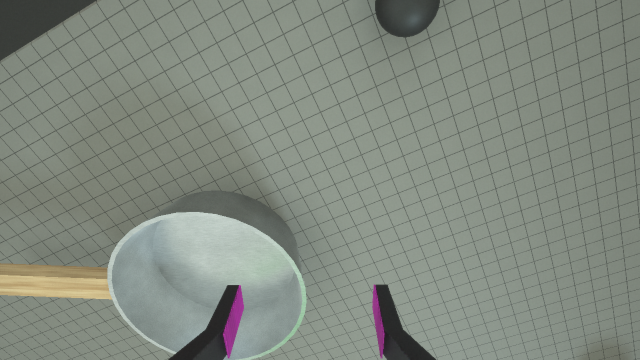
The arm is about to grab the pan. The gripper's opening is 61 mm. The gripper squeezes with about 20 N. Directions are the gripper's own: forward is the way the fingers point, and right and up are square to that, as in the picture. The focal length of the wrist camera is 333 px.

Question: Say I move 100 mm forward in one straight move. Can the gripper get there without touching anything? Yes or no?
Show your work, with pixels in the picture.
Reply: Path of the gripper's tip: (307, 296) to (314, 196)
Height above the table: 141 mm to 41 mm
Nothing is in the way.
Answer: Yes
